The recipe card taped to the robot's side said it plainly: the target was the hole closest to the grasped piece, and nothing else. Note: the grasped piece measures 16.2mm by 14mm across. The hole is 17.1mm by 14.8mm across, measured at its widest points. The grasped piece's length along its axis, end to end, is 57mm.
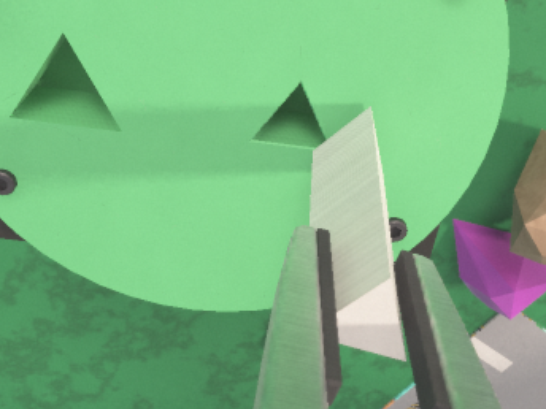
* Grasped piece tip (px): (355, 143)
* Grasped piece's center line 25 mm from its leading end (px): (359, 206)
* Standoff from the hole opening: 1 mm
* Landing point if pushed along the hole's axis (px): (355, 140)
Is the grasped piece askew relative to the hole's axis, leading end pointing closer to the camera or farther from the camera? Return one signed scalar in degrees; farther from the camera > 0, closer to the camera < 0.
0.4
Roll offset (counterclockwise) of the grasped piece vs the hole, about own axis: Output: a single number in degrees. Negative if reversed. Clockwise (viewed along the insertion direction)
-9.7
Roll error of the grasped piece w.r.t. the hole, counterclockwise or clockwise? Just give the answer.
Clockwise
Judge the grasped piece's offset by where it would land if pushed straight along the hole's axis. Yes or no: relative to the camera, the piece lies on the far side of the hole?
Yes
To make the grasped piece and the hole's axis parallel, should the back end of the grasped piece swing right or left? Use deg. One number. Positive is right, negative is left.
2.0
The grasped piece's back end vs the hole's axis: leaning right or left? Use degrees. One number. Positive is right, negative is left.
-2.0
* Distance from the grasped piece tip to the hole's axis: 14 mm
